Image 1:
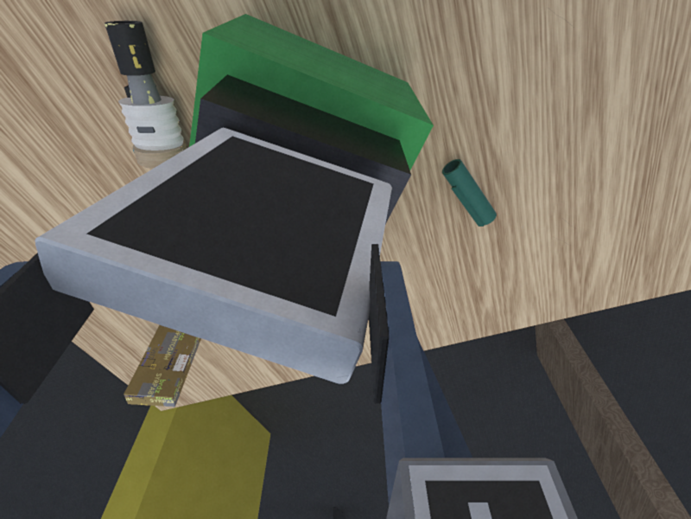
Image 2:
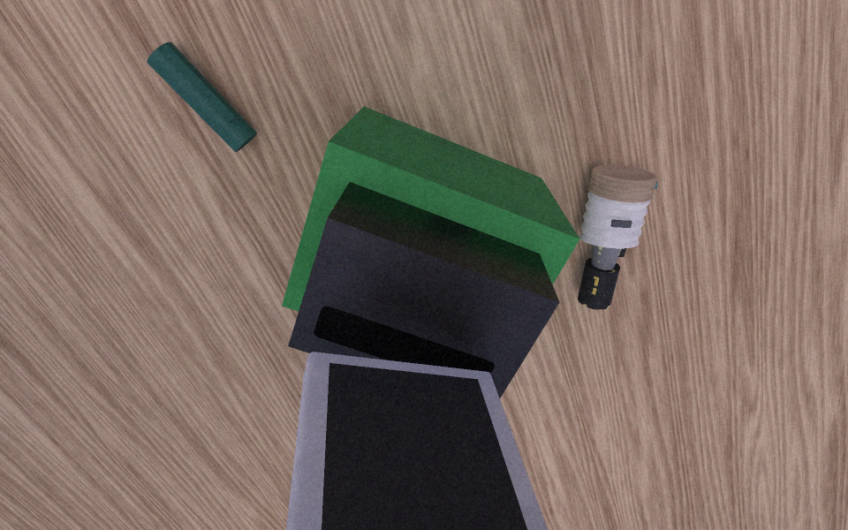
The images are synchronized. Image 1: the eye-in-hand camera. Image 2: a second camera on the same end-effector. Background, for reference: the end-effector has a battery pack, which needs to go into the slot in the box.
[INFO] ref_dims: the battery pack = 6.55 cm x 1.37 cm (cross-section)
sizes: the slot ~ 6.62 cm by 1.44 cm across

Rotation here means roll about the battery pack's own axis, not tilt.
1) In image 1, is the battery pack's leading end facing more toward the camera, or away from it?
away

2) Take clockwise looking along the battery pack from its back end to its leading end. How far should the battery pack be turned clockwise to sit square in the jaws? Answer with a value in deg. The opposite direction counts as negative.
-16

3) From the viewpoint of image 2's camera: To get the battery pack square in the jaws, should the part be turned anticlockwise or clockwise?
anticlockwise

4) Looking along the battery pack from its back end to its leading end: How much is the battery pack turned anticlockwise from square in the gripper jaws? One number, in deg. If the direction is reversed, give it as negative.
-16
